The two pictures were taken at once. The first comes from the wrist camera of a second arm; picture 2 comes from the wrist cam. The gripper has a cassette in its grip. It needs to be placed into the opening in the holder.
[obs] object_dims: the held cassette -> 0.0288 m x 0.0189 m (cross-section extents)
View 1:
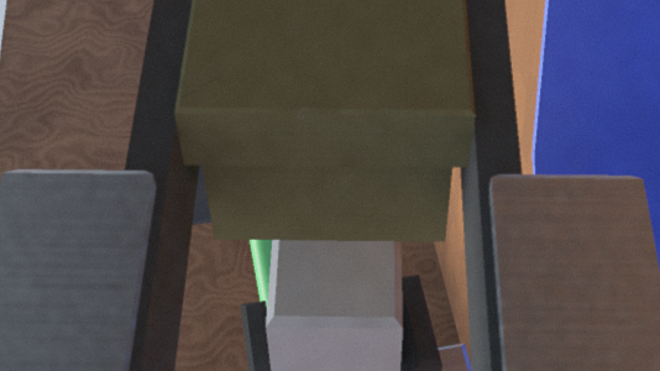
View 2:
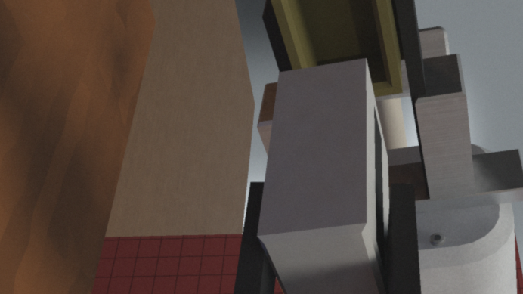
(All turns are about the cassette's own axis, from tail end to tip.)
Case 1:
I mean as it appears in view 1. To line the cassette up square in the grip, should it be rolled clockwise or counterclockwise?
counterclockwise

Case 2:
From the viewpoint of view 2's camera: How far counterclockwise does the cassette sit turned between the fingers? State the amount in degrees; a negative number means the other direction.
11.5

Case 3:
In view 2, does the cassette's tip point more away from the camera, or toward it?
away

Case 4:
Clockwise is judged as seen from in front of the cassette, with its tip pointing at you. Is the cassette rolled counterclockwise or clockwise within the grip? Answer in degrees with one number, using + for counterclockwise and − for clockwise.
-11.5
